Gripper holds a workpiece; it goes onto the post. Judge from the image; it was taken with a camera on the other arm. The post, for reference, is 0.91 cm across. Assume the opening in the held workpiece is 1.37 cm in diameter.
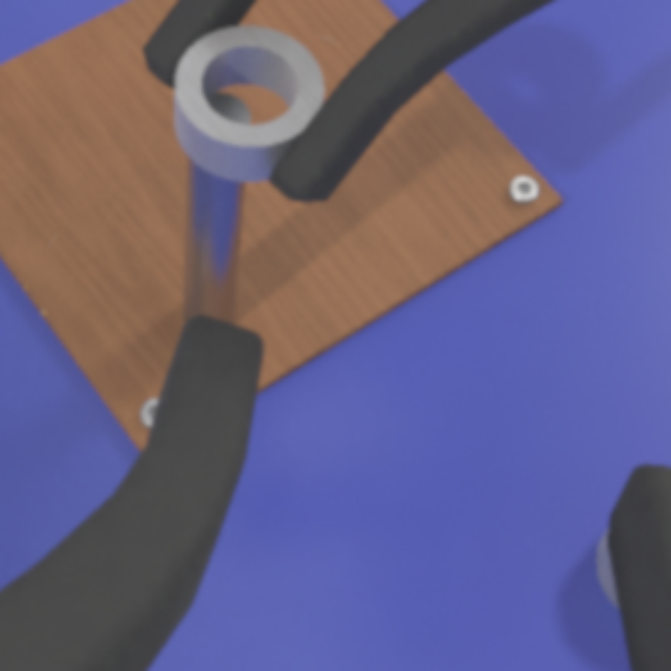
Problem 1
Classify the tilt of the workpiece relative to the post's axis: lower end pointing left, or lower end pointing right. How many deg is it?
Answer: 0°

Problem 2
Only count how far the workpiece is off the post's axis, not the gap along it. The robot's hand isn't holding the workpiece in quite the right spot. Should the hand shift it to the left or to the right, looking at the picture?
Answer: It should shift it to the left.

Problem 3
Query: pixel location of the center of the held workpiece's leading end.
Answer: (246, 122)

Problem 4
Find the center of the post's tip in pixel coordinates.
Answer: (219, 117)

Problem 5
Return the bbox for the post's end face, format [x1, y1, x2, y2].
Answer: [188, 92, 250, 143]

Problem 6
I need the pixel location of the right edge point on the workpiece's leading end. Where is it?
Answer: (318, 127)

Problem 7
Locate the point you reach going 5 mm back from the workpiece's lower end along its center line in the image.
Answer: (248, 102)

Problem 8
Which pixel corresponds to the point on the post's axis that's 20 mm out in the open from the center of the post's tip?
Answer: (224, 32)

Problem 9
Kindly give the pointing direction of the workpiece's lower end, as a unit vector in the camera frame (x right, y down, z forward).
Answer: [-0.08, 0.52, 0.85]

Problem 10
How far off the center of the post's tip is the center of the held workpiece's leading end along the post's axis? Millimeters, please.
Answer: 0.4 mm

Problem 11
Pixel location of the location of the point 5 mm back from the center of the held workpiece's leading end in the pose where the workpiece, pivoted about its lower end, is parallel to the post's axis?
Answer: (248, 102)

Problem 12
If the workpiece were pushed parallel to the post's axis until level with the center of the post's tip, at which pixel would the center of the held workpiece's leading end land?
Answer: (246, 124)
